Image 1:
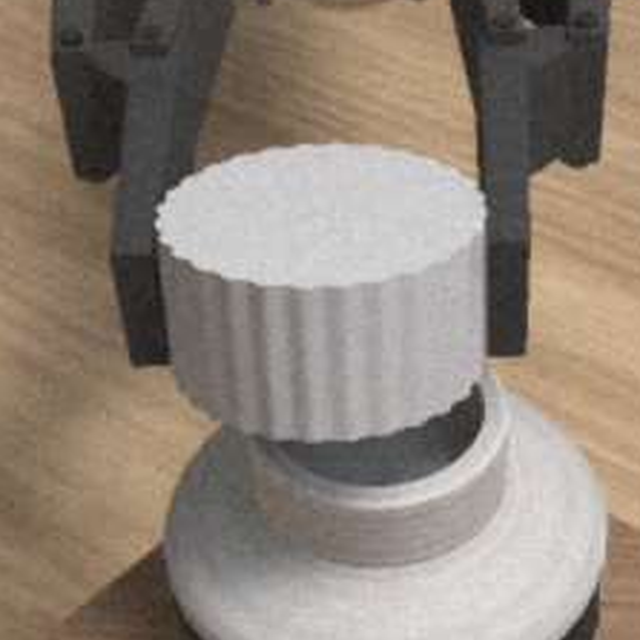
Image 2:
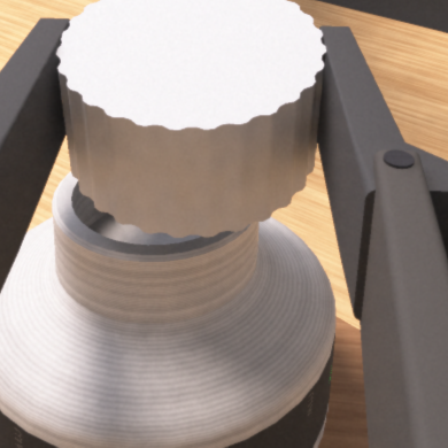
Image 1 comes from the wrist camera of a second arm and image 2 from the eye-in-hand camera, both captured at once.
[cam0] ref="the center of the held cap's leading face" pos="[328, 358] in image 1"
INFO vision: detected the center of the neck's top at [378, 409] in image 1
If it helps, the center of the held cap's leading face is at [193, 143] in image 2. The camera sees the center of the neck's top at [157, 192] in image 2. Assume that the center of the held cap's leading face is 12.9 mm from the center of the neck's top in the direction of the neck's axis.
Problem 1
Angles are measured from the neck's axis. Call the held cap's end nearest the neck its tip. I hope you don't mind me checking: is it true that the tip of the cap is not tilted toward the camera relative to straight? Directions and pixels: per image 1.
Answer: No
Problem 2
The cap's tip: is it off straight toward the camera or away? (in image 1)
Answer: Toward, by 11.9°.
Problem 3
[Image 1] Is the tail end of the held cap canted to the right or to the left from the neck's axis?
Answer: right
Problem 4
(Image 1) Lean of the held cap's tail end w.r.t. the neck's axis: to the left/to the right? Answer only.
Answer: right
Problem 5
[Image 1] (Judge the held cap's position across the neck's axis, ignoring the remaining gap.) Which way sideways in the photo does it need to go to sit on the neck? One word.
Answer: right
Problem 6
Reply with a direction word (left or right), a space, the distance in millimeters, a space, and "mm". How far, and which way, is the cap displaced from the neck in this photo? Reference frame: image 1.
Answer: left 8 mm
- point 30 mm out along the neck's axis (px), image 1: [370, 277]
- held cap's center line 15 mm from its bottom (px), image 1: [325, 279]
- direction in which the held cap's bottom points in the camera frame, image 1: [0.02, 0.77, 0.63]
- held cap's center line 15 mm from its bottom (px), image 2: [193, 90]
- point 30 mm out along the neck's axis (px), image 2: [157, 73]
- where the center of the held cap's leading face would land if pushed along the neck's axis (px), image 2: [193, 192]
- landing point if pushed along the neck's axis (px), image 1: [333, 412]
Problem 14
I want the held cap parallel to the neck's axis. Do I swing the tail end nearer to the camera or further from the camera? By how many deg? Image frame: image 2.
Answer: 11.9 degrees further
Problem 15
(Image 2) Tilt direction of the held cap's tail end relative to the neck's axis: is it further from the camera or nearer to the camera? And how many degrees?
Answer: 11.9 degrees nearer
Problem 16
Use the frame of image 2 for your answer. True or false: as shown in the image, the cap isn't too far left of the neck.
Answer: True
